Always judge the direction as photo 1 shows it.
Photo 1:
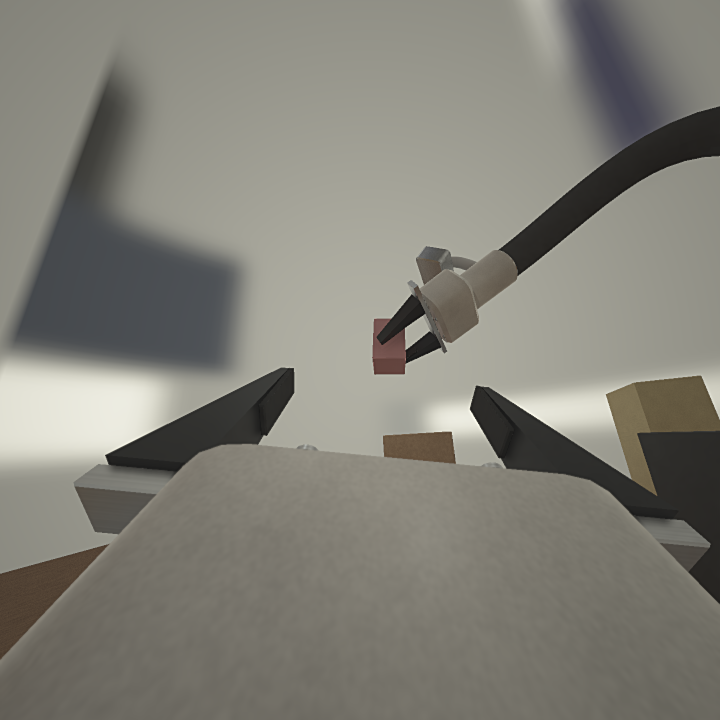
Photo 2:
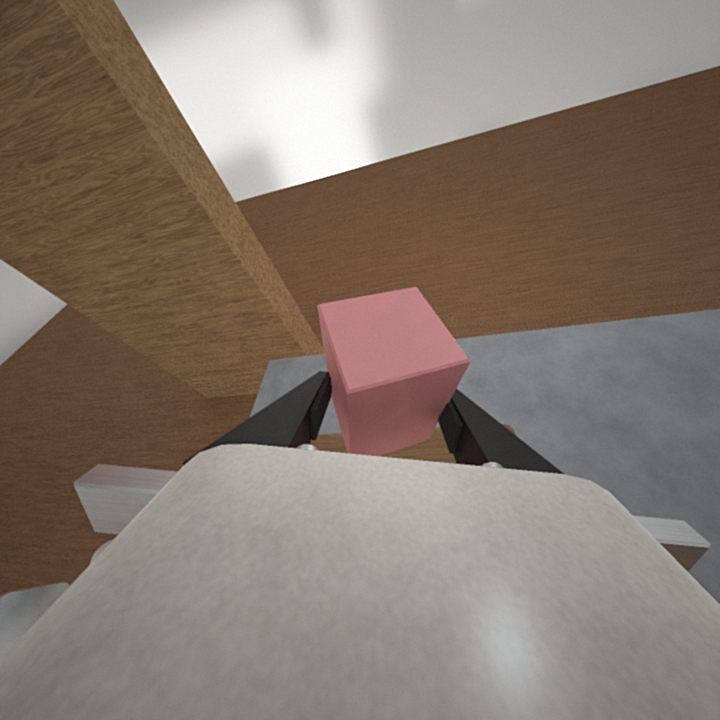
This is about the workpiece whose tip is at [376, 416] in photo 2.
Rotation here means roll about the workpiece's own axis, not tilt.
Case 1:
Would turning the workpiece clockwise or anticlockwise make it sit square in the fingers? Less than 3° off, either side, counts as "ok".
anticlockwise
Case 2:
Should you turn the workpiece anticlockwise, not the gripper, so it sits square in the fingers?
yes
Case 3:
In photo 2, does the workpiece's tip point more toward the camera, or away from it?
away
